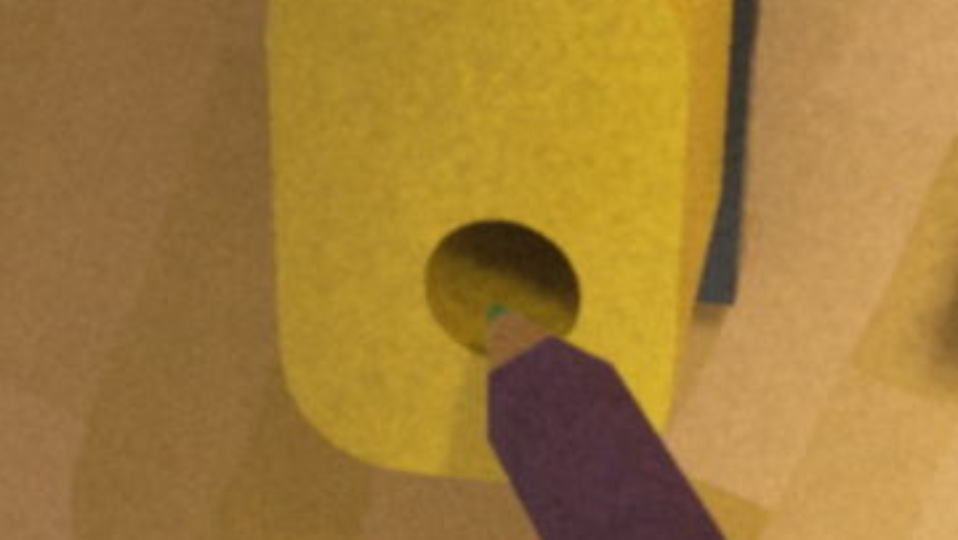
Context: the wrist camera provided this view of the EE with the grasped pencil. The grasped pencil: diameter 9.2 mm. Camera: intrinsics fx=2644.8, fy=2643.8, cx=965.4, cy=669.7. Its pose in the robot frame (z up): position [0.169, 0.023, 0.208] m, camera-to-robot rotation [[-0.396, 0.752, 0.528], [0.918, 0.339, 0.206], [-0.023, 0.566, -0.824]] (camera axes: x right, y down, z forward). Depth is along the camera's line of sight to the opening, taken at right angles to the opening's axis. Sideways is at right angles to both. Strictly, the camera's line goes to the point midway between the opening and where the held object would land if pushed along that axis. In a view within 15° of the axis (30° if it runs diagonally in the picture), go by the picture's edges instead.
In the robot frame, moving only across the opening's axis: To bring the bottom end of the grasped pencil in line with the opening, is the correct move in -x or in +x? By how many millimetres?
+x, 2.7 mm
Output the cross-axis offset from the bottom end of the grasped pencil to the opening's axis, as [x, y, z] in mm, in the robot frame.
[2.7, 0.0, 0.0]
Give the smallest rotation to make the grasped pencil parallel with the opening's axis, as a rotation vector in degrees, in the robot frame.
[21, 10, 0]
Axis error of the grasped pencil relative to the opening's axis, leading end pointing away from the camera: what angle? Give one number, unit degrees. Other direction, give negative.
10
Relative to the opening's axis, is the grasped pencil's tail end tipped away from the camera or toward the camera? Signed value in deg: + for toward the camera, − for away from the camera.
10
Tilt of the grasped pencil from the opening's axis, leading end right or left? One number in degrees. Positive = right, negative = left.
-21
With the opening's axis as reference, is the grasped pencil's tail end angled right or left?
right
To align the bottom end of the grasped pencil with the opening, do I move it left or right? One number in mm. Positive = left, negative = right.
0.0
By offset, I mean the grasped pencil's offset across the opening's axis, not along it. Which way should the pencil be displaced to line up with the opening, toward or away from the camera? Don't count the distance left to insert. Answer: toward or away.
away
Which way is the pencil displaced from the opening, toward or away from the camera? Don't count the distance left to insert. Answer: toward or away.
toward
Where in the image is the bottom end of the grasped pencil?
[496, 309]
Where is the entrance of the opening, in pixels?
[502, 291]
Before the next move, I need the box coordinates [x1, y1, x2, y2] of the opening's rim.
[424, 219, 580, 361]
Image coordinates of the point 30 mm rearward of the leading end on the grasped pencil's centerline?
[621, 522]
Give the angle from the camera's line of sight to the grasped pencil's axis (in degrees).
28 degrees
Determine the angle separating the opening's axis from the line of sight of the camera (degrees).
29 degrees
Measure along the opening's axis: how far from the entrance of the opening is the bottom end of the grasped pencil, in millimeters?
7.6 mm
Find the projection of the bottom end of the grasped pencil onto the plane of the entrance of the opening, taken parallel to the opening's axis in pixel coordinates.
[514, 259]
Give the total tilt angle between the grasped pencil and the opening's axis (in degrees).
24 degrees
